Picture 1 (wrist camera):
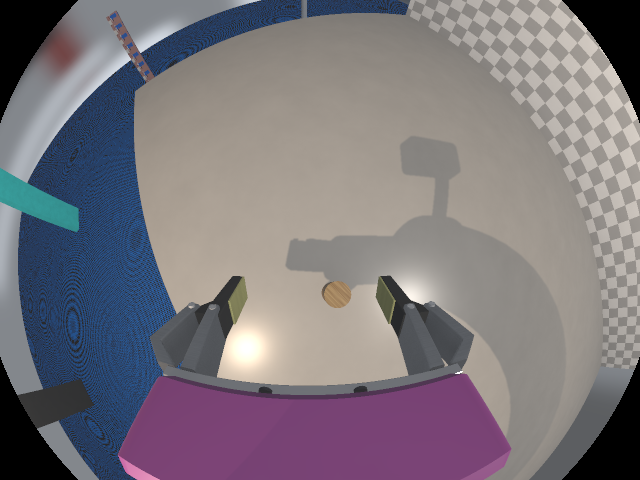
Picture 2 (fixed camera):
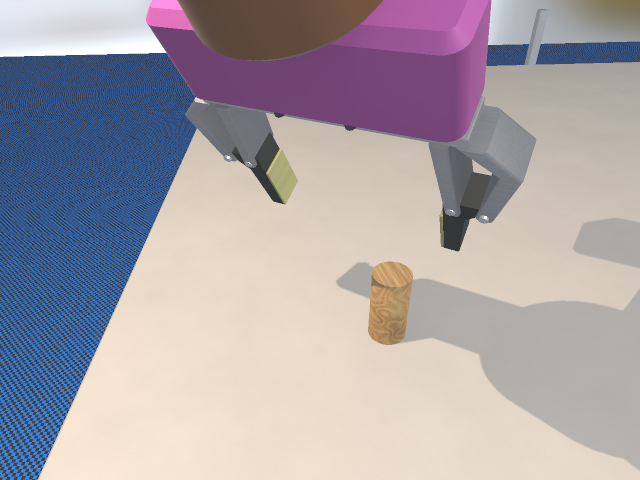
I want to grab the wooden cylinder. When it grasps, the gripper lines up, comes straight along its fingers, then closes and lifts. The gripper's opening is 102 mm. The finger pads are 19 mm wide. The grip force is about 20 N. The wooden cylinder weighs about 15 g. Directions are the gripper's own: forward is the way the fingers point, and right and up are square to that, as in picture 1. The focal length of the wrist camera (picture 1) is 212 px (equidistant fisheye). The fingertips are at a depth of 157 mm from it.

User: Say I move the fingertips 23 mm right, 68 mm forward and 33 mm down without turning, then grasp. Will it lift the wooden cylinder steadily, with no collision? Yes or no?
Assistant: Yes
